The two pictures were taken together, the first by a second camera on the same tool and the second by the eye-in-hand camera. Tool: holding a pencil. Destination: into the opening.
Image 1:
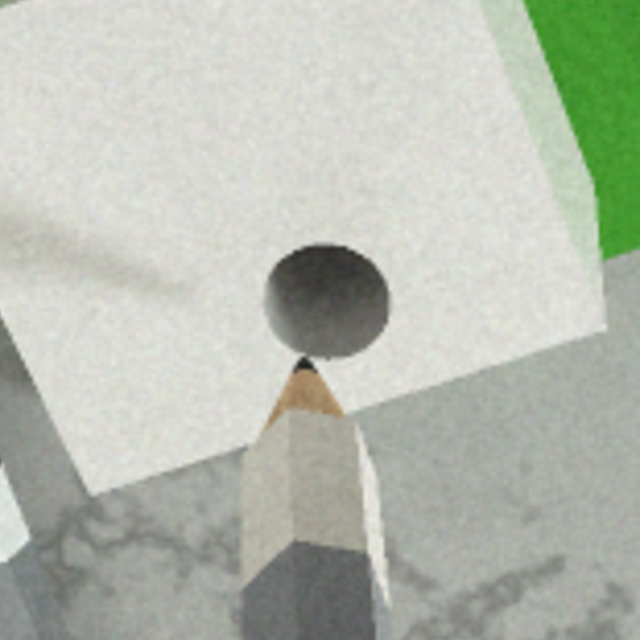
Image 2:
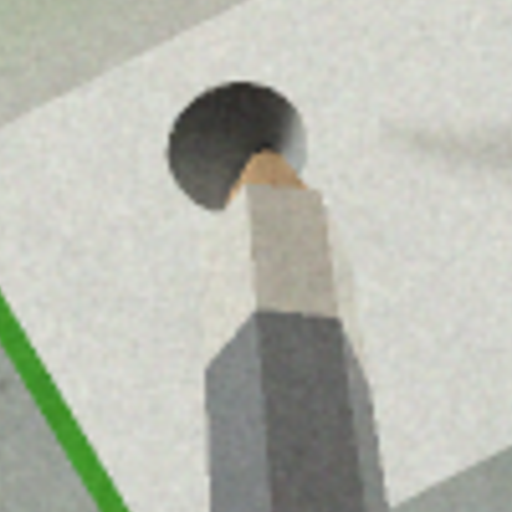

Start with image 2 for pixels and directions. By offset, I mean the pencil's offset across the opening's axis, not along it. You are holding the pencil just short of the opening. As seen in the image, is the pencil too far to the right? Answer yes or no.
Yes

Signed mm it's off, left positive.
-2 mm

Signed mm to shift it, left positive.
2 mm

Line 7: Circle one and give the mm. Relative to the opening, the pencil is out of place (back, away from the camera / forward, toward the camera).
Forward, toward the camera, 2 mm

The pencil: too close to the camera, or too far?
Too close

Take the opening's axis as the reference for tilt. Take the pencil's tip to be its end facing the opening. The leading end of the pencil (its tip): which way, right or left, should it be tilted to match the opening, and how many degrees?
Left, 5.6°

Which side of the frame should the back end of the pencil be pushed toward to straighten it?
Right

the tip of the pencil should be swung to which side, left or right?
left
